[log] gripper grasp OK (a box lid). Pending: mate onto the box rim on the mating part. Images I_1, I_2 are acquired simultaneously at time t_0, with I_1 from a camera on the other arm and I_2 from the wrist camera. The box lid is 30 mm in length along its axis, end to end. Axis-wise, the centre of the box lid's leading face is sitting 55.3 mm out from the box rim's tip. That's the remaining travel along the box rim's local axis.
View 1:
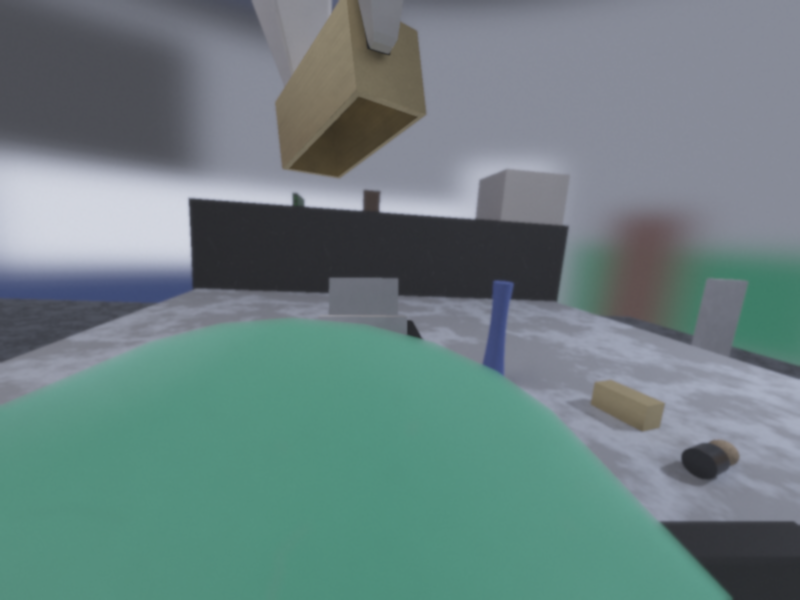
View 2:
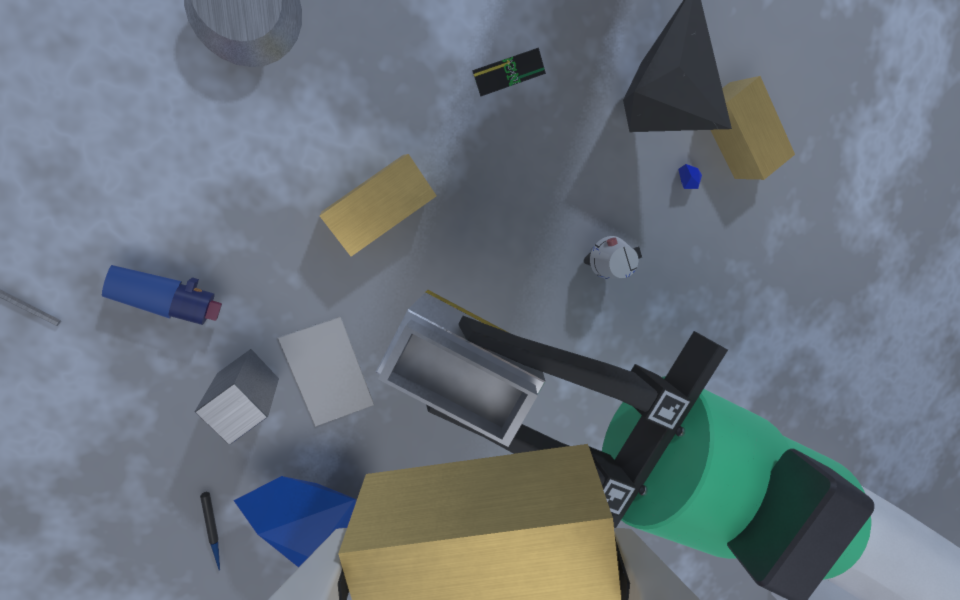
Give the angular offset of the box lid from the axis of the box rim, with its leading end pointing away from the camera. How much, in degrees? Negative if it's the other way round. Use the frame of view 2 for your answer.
-8
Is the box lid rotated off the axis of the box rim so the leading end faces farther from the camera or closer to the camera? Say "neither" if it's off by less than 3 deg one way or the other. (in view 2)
closer
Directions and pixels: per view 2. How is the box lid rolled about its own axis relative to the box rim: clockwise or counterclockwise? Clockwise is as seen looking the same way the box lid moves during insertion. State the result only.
counterclockwise
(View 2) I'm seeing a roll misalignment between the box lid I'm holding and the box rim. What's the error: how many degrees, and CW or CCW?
37° CCW
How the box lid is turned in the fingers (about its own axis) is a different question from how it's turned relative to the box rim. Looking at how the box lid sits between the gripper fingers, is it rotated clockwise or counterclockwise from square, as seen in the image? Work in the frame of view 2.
Counterclockwise
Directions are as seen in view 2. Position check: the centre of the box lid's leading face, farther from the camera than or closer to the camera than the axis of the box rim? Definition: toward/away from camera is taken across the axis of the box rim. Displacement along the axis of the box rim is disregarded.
farther
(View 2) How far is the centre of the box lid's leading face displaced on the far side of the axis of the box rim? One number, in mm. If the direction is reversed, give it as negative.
14
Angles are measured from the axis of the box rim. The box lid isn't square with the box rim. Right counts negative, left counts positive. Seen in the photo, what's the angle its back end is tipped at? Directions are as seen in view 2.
-3°
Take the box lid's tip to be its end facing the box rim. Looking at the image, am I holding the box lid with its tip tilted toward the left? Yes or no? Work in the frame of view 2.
Yes
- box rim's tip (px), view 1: [368, 290]
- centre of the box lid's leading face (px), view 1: [346, 145]
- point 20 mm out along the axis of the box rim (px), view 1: [369, 244]
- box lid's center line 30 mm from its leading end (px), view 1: [338, 71]
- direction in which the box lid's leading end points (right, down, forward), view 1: [0.11, 0.99, -0.01]
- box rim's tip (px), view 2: [457, 387]
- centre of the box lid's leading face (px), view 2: [483, 501]
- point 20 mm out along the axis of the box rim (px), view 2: [452, 405]
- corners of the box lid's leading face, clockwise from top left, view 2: [366, 473], [587, 443], [597, 529], [387, 556]
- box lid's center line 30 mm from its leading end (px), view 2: [483, 585]
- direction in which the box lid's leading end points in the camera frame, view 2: [0.00, -0.30, 0.95]
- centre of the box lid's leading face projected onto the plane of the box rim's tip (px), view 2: [488, 427]
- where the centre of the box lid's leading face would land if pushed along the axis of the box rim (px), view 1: [343, 282]
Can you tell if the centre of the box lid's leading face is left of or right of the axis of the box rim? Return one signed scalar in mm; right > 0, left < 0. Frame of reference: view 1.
-10
